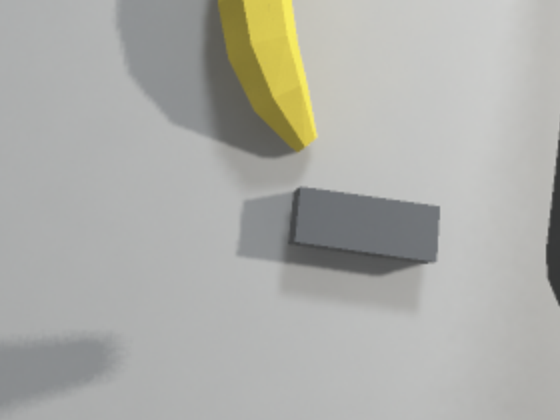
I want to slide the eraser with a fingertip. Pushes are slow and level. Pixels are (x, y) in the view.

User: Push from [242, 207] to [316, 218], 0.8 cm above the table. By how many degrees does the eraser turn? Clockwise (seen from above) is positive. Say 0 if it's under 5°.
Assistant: 0
